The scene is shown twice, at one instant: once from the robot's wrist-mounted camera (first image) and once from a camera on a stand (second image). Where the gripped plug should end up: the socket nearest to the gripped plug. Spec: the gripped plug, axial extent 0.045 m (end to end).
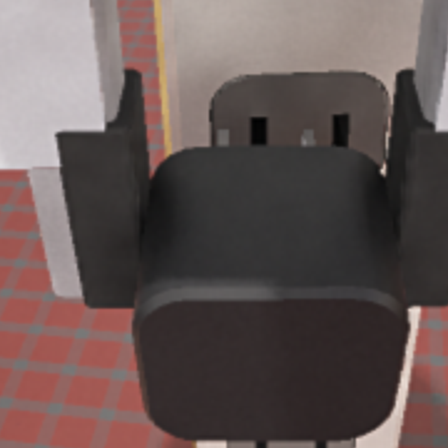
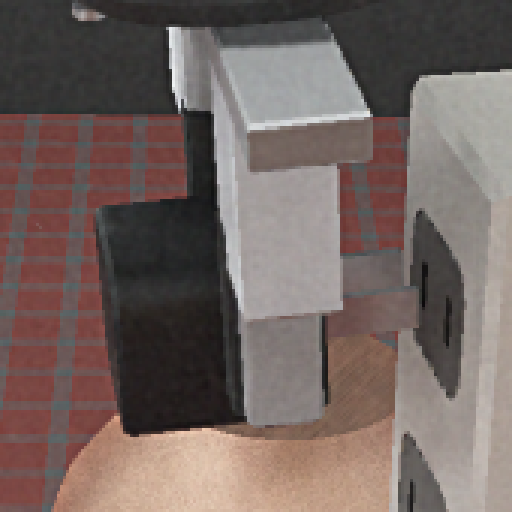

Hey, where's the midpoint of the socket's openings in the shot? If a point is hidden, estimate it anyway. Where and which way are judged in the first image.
(299, 136)
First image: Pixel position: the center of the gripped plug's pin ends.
(265, 144)
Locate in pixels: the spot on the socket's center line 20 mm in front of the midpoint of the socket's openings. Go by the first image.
(316, 212)
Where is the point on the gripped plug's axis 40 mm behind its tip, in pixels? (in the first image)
(270, 345)
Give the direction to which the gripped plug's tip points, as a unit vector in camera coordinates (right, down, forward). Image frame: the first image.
[0.01, -0.68, 0.74]
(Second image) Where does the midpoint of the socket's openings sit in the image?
(435, 303)
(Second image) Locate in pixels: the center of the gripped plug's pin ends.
(410, 287)
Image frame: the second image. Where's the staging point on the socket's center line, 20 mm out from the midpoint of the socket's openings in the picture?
(302, 314)
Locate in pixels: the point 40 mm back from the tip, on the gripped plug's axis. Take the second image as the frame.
(142, 317)
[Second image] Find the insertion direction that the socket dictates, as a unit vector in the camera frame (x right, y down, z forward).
[0.98, -0.10, 0.19]
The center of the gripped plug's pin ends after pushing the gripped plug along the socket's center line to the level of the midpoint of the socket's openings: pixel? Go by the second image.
(425, 285)
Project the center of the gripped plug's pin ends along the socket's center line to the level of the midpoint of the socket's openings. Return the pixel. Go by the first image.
(264, 136)
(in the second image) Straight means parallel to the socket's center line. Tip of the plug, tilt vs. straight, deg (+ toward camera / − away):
5°
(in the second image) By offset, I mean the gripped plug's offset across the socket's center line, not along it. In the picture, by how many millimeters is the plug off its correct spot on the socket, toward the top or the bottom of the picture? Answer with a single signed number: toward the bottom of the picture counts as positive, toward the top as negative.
-2.7 mm
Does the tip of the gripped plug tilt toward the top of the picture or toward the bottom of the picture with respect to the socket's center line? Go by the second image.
Up
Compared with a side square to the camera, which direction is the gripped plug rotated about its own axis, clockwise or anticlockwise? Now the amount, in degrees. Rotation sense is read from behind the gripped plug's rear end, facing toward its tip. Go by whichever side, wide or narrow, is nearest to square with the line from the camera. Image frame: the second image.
Clockwise, 28 degrees
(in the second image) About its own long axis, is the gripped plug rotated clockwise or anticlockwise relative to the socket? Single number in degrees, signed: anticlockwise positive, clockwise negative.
-1
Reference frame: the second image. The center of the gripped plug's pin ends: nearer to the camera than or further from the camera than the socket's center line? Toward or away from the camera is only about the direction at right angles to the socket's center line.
Further
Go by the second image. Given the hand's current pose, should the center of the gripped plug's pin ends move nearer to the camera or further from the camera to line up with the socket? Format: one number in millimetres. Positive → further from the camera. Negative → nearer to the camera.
-4.8
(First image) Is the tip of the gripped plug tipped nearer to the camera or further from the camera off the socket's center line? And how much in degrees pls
Nearer, 3 degrees
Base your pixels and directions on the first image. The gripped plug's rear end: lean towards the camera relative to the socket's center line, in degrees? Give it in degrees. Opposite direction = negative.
-3
